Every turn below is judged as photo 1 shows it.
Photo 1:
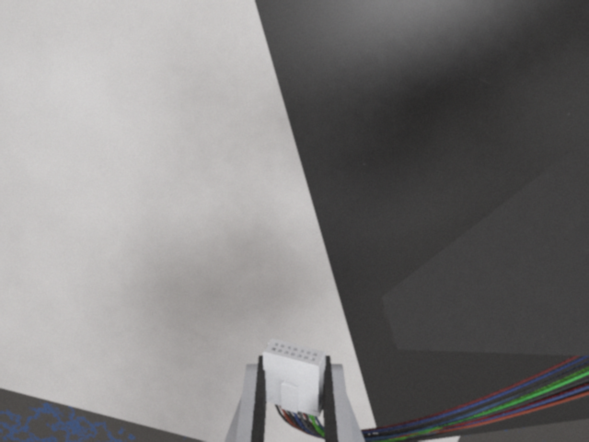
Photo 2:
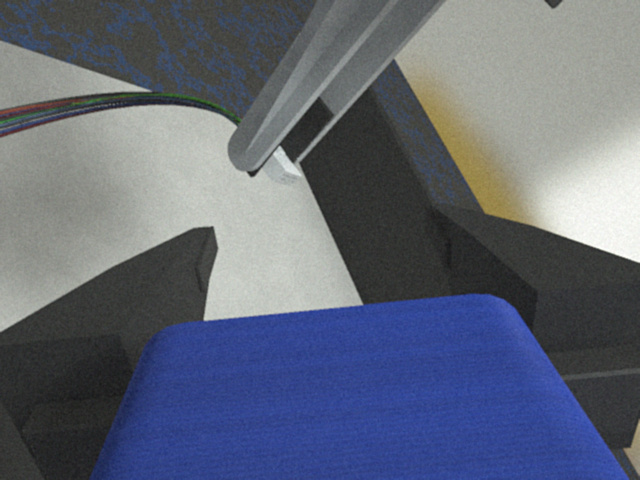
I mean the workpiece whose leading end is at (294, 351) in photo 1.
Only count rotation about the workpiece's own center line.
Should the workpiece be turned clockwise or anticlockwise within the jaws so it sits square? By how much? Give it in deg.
20° anticlockwise
